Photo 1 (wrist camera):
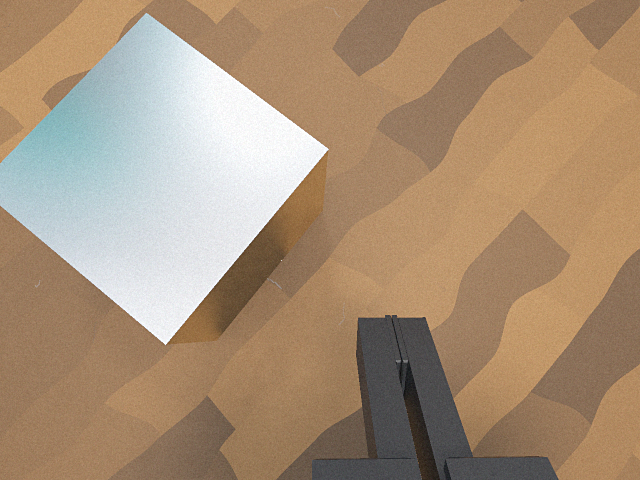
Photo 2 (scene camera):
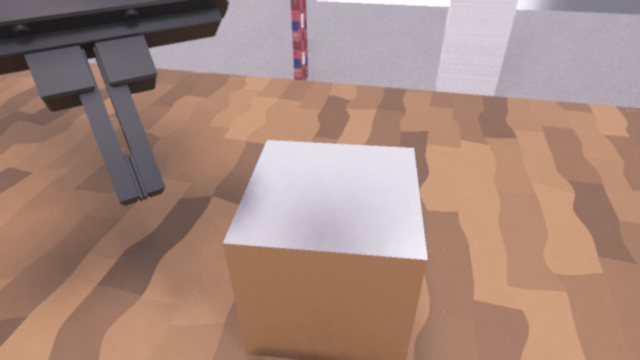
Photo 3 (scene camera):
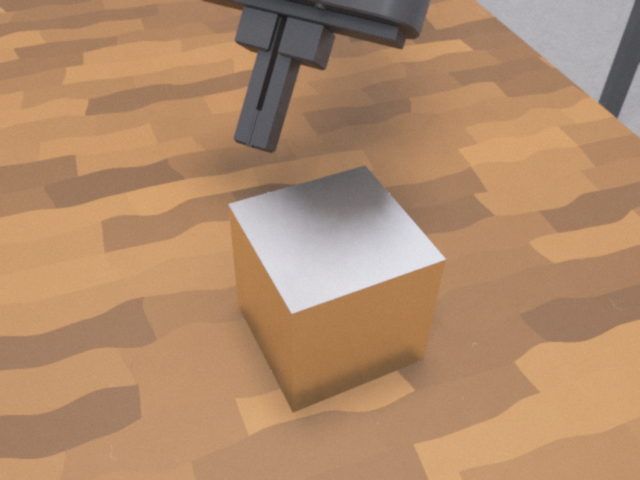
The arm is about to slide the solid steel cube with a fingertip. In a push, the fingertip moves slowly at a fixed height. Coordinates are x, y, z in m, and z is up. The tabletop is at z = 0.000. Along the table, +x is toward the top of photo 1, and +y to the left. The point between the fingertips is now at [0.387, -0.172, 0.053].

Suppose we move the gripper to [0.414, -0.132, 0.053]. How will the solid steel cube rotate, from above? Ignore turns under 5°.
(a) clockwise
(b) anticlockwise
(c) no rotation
c

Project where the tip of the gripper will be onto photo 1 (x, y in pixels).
[232, 225]

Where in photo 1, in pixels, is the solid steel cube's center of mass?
[186, 200]

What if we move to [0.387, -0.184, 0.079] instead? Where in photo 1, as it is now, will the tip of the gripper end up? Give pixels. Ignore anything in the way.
[471, 333]

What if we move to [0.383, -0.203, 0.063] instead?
[535, 352]

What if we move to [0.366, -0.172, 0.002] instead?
[367, 398]

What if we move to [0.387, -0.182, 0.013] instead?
[400, 333]

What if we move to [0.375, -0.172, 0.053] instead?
[390, 386]
